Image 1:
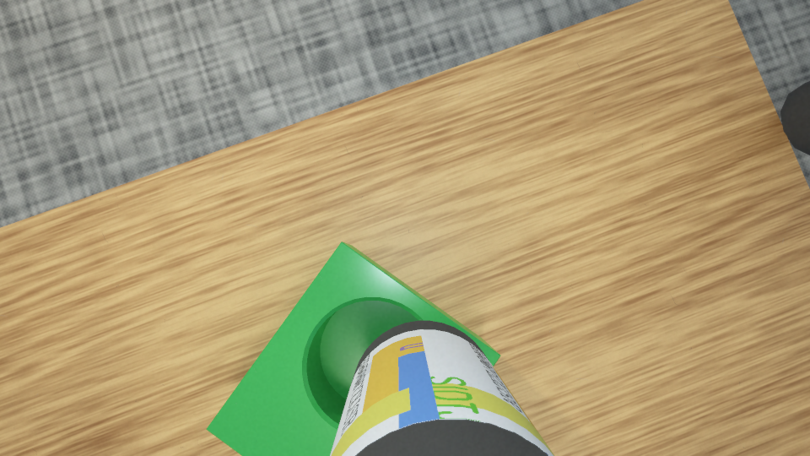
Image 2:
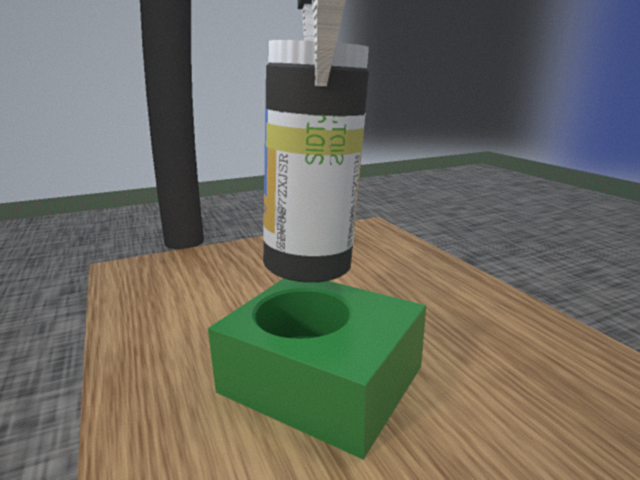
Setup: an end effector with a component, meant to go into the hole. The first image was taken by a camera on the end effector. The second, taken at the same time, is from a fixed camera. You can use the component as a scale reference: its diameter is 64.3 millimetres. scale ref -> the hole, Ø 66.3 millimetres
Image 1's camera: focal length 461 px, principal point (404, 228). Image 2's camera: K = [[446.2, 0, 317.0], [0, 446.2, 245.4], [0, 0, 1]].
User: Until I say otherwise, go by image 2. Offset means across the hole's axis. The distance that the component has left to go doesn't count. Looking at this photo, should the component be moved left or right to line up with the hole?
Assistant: It should be moved left.
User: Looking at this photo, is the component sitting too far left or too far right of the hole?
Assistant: It's sitting too far right.
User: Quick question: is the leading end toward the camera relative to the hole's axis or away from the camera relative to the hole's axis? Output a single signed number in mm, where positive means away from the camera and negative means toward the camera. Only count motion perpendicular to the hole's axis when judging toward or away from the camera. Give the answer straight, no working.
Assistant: 25
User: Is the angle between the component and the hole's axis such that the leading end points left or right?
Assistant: Left
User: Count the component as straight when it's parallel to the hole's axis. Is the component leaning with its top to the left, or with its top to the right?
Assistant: Top to the right
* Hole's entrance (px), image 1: (371, 367)
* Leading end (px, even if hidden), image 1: (423, 390)
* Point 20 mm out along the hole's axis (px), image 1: (369, 376)
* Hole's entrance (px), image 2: (302, 310)
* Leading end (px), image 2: (307, 264)
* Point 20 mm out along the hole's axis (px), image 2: (301, 285)
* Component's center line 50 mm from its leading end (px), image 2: (310, 198)
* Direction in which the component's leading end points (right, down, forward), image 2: [-0.06, 0.93, 0.36]
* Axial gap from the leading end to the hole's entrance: 24 mm
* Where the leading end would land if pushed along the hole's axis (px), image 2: (308, 293)
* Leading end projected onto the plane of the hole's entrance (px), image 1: (420, 377)
